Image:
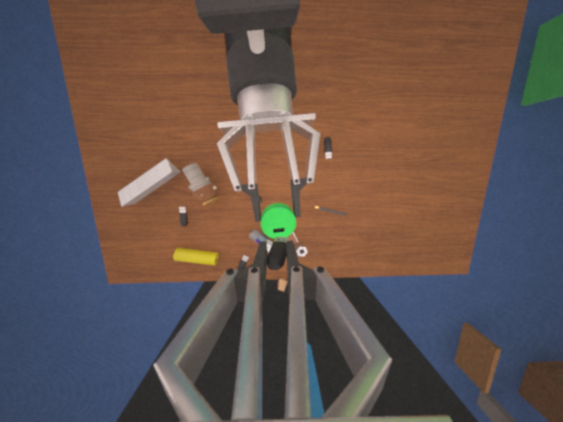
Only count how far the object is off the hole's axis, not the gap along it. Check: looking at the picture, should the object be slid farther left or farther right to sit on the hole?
Farther left
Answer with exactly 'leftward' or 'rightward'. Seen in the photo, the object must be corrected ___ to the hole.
leftward
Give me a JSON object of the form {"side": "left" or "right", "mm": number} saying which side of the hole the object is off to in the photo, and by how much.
{"side": "right", "mm": 2.2}
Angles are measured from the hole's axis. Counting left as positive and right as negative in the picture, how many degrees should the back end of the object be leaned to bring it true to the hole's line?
-14°
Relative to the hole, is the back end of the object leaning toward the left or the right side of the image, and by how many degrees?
Toward the left side, 14 degrees
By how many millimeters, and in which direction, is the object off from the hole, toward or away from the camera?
7.3 mm toward the camera
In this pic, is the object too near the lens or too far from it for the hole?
Too near
